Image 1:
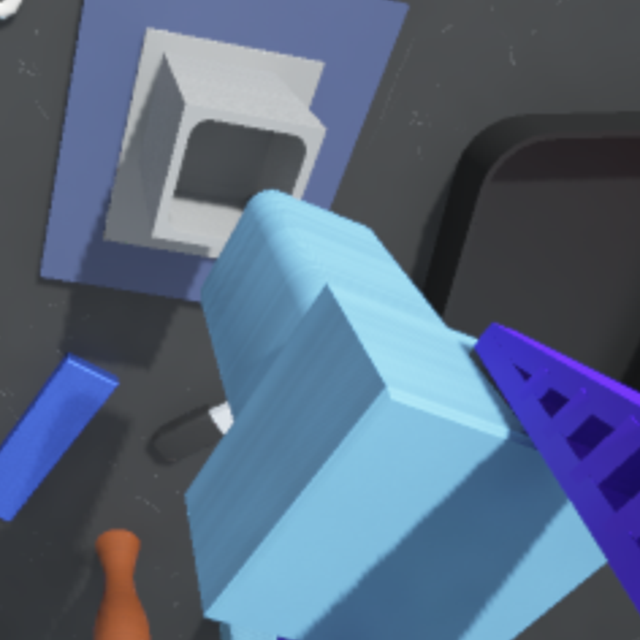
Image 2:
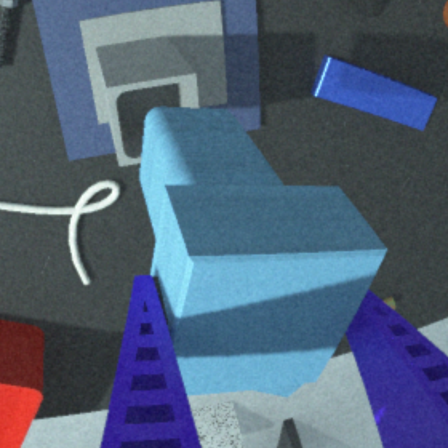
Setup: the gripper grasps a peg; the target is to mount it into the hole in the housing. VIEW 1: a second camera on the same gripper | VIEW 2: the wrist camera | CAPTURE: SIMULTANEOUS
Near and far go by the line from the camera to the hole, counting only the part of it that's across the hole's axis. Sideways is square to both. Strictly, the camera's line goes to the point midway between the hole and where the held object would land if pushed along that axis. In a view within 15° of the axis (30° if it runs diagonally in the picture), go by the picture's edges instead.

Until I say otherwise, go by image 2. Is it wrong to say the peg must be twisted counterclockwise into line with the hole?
No

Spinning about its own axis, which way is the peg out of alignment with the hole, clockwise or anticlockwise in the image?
It's out clockwise.

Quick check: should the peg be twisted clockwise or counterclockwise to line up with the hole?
counterclockwise

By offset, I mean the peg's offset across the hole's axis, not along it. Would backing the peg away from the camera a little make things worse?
No

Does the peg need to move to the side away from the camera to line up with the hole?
Yes

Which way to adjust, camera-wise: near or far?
Far.

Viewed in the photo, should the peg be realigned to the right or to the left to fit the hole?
Left

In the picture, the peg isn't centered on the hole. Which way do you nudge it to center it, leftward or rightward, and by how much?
Leftward, 6.6 mm

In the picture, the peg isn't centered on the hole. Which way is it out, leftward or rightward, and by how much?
Rightward, 6.6 mm
